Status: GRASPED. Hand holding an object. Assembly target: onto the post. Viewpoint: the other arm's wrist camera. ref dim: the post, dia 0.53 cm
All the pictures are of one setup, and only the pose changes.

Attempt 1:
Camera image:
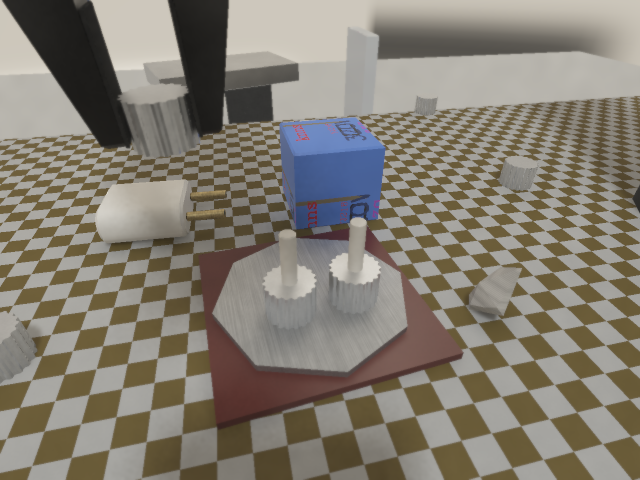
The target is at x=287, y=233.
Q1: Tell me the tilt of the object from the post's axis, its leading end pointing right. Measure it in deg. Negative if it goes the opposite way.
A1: 2

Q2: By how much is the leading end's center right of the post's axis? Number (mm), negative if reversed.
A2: -29.8

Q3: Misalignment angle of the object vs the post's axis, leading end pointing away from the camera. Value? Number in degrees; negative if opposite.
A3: 1

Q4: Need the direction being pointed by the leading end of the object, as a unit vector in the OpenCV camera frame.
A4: [0.02, 0.80, 0.61]

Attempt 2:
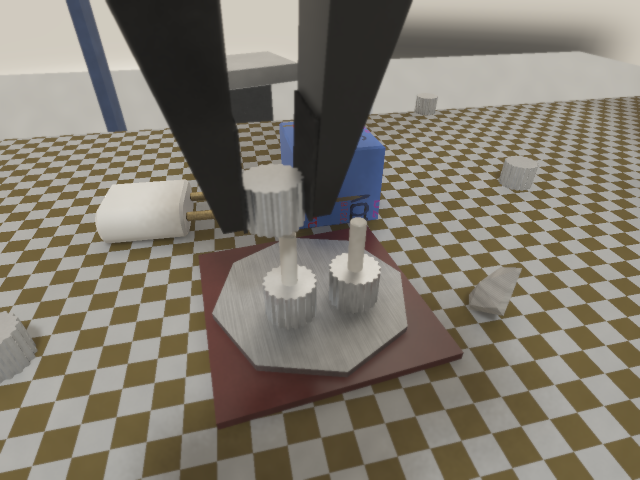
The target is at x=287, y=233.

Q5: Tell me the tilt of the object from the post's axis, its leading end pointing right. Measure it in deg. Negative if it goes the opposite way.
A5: 0

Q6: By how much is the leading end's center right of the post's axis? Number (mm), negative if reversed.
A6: -3.6

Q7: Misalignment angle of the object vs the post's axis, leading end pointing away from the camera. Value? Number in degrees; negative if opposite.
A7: 0

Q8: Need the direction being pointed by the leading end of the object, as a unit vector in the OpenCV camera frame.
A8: [0.00, 0.81, 0.58]

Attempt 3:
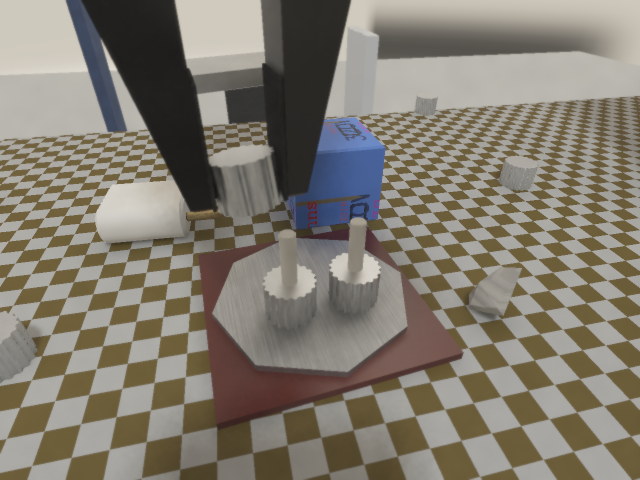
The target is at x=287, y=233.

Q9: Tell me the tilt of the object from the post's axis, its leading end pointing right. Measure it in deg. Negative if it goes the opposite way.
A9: 6

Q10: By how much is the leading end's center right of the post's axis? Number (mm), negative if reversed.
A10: -9.7

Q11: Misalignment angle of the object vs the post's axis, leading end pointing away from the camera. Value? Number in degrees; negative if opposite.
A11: -7

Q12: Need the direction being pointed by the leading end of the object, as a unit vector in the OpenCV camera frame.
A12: [0.12, 0.86, 0.49]
